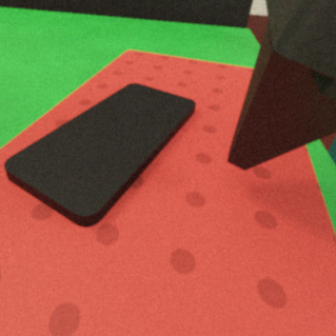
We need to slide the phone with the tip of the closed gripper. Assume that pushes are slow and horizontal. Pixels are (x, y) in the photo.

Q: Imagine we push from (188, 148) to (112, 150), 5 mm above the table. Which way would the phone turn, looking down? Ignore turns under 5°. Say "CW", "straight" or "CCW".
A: CW
